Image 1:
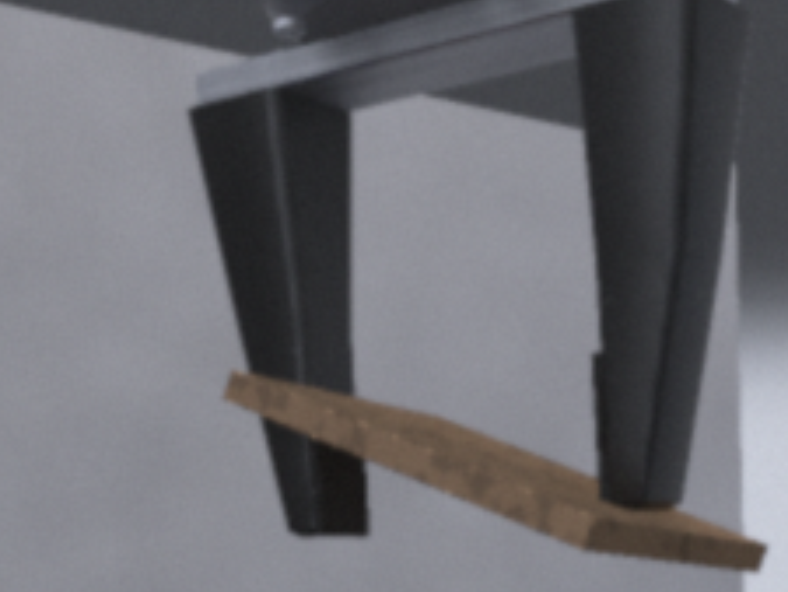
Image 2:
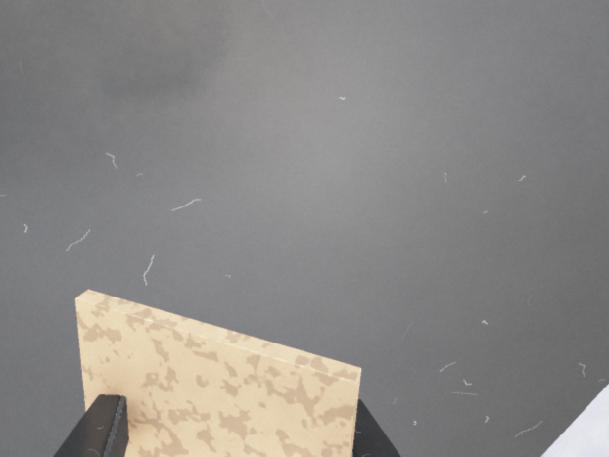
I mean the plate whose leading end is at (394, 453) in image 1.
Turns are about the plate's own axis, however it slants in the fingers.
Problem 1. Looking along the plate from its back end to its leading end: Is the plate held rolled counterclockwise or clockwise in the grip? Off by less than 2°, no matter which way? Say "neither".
Counterclockwise
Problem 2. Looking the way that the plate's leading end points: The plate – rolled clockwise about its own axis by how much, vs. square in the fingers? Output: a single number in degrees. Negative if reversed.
-24
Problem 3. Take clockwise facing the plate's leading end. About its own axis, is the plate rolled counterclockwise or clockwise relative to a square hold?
Clockwise
